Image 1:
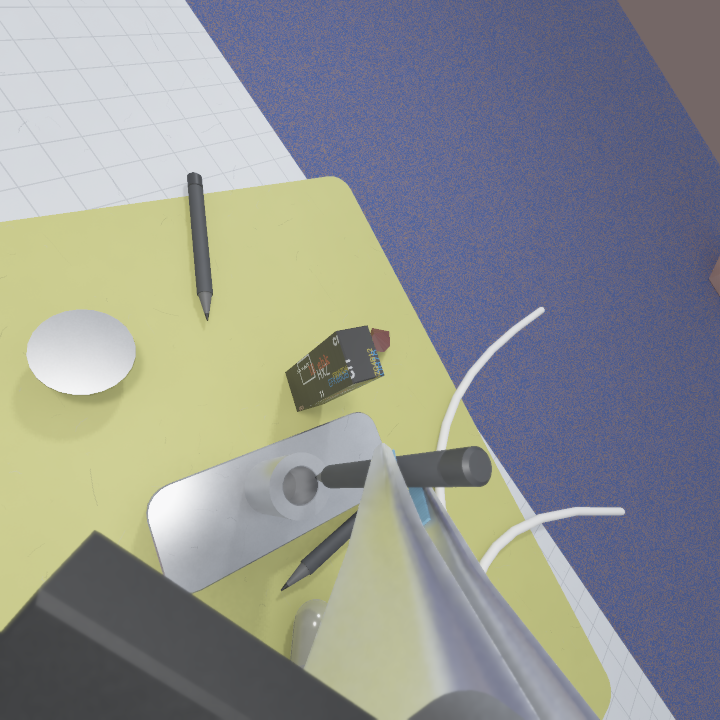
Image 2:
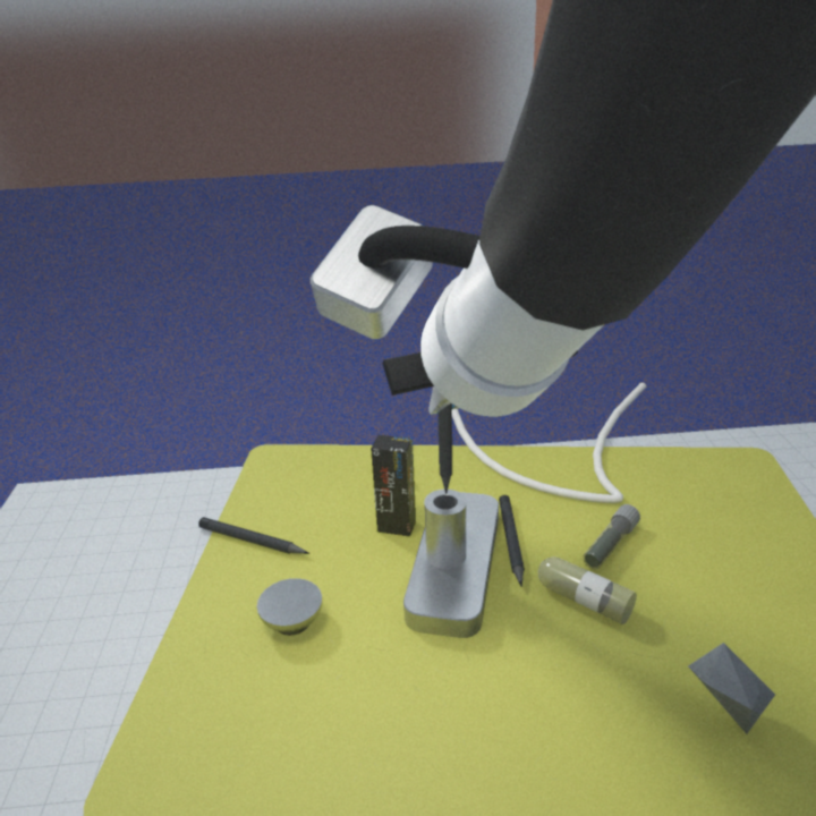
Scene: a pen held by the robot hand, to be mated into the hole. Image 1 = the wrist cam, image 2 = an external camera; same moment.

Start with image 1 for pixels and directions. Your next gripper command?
Shift the pen 2.9 mm toward the bottom of the picture and 6.0 mm toward the viewer. Then slide it straight in.
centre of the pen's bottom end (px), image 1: (315, 477)
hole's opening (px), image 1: (301, 485)
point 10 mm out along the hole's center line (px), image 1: (310, 485)
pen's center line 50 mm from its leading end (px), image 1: (376, 473)
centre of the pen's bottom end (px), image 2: (446, 493)
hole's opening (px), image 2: (445, 501)
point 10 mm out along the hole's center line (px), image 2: (445, 488)
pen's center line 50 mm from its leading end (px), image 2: (445, 427)
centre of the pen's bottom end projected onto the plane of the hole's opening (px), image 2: (446, 495)
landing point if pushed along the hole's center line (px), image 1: (314, 477)
